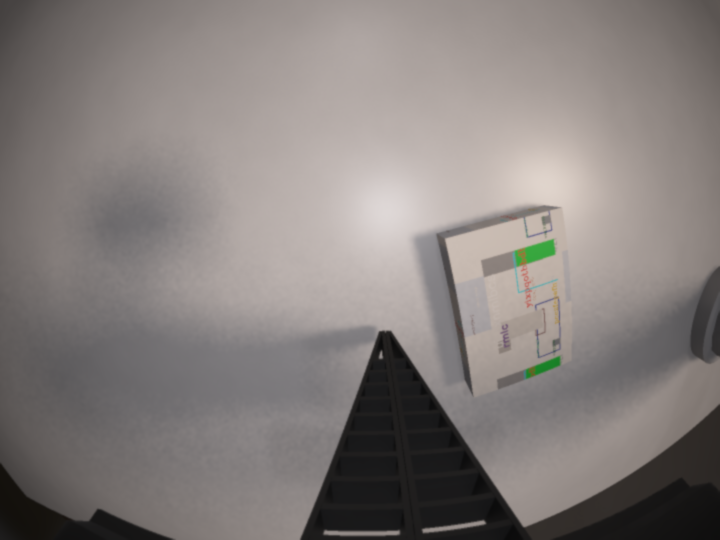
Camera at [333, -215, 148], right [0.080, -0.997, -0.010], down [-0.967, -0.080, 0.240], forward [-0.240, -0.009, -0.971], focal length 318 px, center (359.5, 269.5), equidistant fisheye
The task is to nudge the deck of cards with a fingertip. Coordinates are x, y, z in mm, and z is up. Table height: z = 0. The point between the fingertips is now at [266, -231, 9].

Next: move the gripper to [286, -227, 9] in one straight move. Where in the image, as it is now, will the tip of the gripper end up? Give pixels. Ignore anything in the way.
[380, 298]

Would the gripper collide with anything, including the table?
No

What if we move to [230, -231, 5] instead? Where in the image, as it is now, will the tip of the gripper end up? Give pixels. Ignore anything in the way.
[377, 393]

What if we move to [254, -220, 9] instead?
[360, 359]

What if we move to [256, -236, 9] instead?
[392, 357]
